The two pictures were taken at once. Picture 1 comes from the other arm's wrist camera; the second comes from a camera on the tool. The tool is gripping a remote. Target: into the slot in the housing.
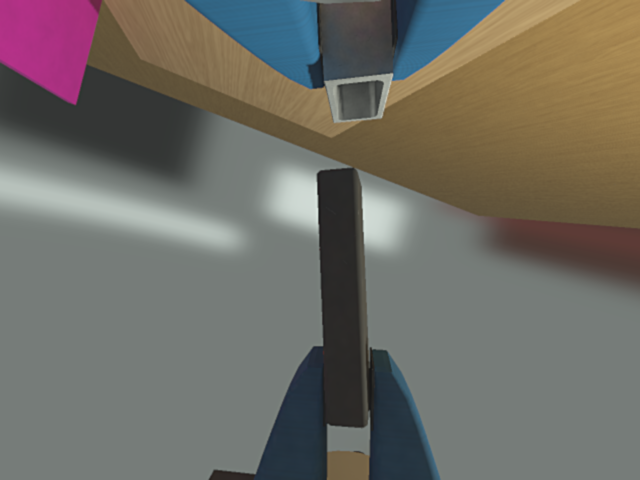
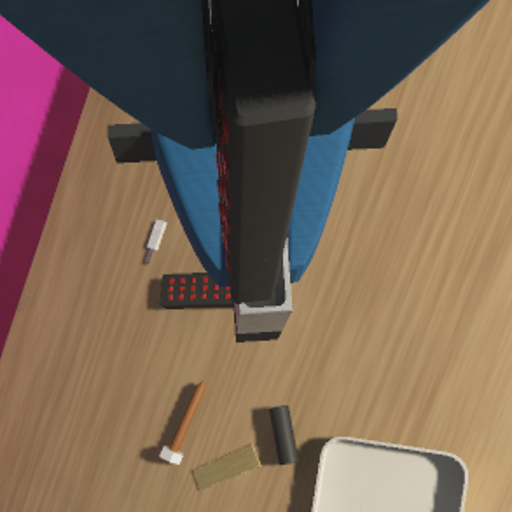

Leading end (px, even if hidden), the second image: (246,257)
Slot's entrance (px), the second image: (262,263)
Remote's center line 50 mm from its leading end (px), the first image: (346,305)
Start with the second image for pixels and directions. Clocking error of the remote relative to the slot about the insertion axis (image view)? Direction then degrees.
CCW 4 deg
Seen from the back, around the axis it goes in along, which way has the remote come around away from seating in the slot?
Counterclockwise
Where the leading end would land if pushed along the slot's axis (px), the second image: (243,281)
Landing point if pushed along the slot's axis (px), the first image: (337,111)
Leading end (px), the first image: (341,178)
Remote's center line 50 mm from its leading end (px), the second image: (252,167)
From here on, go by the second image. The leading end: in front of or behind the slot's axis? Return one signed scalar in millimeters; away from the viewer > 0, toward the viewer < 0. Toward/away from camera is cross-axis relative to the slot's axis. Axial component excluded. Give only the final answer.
-8
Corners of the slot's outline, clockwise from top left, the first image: (332,85), (384,79), (376,117), (338,121)
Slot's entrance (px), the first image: (357,103)
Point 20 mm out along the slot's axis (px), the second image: (266,244)
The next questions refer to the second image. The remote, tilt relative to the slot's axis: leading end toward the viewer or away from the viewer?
Toward
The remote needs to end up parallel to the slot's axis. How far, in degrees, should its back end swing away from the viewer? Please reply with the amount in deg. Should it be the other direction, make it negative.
-5
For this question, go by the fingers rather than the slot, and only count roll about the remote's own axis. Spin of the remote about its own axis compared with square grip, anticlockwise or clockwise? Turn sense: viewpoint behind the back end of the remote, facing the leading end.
Anticlockwise
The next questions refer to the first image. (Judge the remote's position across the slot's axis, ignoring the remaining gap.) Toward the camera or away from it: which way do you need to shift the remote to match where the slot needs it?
Toward
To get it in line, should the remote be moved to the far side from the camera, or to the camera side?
To the camera side, 6 mm.
